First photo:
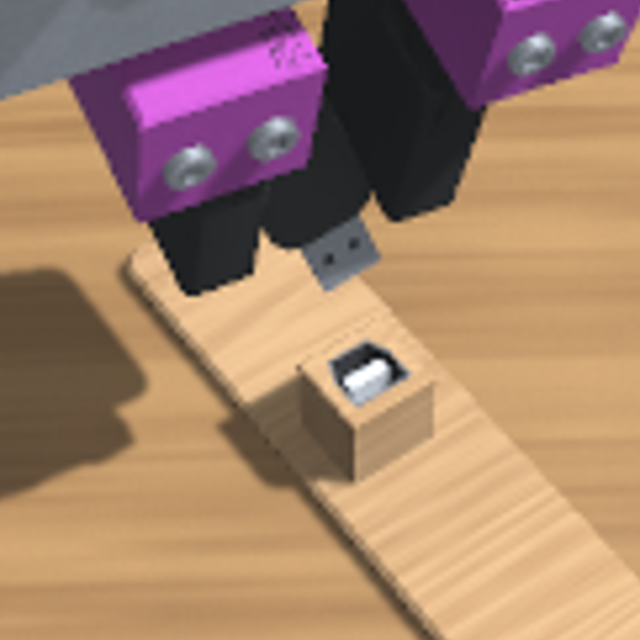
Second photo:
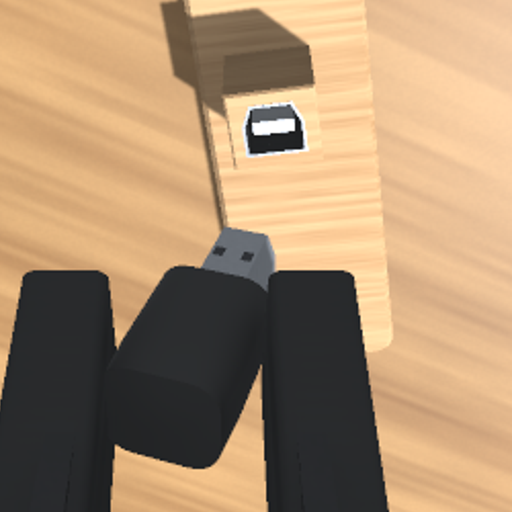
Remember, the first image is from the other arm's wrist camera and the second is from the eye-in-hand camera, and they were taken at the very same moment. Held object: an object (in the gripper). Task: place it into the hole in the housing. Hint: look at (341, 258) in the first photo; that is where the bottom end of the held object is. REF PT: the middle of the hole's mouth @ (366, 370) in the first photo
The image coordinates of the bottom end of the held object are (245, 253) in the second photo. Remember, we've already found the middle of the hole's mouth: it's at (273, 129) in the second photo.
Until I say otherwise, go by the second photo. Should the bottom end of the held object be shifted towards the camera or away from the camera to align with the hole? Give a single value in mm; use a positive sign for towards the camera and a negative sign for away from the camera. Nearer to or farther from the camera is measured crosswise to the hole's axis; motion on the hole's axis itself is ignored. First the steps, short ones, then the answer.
The second photo: tip at (245, 253), hole at (273, 129)
The first photo: tip at (341, 258), hole at (366, 370)
Let g be the gap along the axis, d the offset away from the second photo's camera, and s the offset to the right in the second photo
s ≈ -4.3 mm
In the second photo it looks 15.6 mm out along the axis: 0.49 g + 0.87 d + 0.03 s = 15.6
In the first photo it looks 14.0 mm out along the axis: 0.59 g - 0.7 d + 0.4 s = 14.0
Solving: g = 28.8 mm, d = 1.8 mm
Answer: 1.8
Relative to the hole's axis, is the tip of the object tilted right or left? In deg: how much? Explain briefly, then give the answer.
Tip at (245, 253)
30 mm back along its center line: (161, 416)
If it were straight, that would be at (245, 438)
The difference has a component of 83.7 px left
At about 10.09 px/mm, that's 83.7 / 10.09 = 8.3 mm
Its back end leans asin(8.3 / 30) = 16° that way, so its tip points right
Answer: right, 16 degrees
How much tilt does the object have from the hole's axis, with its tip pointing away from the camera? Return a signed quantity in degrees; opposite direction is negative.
4
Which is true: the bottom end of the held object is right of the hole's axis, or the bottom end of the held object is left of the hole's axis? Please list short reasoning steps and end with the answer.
Tip at (245, 253), hole at (273, 129)
Gap along the axis ≈ 28.7 mm
Pushed straight in, it lands at (245, 141)
Its miss has a component of 28.3 px left
Scale that way ≈ 6.52 px/mm
Offset = 28.3 / 6.52 = 4.3 mm
Answer: left
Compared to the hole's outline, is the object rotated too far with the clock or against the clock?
with
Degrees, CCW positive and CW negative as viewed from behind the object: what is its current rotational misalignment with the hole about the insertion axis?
-9°
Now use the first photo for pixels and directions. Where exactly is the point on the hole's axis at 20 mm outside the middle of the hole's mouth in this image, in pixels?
(365, 279)
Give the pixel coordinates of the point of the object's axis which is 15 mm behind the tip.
(304, 187)
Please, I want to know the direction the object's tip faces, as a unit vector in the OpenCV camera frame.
[0.32, 0.40, 0.86]
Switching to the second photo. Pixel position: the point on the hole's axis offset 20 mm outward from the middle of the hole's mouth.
(277, 202)
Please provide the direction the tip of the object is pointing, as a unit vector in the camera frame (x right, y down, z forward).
[0.32, -0.40, 0.86]
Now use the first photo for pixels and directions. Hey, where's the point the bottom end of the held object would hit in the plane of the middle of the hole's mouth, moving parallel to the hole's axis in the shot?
(345, 393)
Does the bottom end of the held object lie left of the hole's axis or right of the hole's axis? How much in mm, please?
left, 2.9 mm
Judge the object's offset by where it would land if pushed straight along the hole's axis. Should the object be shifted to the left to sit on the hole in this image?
No
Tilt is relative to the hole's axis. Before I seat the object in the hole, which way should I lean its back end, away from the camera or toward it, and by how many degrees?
Away from the camera, by 5 degrees.
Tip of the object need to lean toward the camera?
Yes
